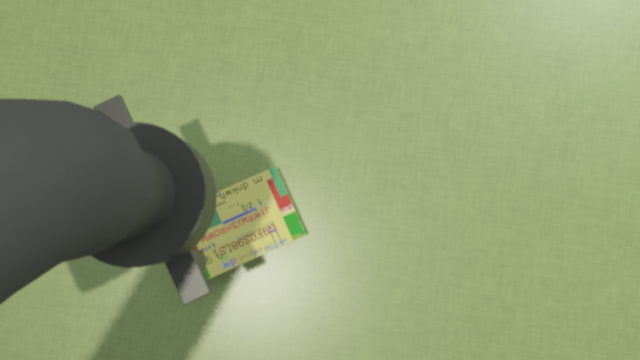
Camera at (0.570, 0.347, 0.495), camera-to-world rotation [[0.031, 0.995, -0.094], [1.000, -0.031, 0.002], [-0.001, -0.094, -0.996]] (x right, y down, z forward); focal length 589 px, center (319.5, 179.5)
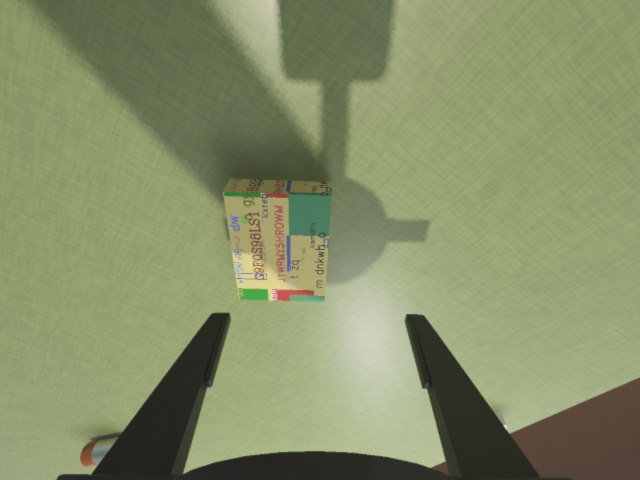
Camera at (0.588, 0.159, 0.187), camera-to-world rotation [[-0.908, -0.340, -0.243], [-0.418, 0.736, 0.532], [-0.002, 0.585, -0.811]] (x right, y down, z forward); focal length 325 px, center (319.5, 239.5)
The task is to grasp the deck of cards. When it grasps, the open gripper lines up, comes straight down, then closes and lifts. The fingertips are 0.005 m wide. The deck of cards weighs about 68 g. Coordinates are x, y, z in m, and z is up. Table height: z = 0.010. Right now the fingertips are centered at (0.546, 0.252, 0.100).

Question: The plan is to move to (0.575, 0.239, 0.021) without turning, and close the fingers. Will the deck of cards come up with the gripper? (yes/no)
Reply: no
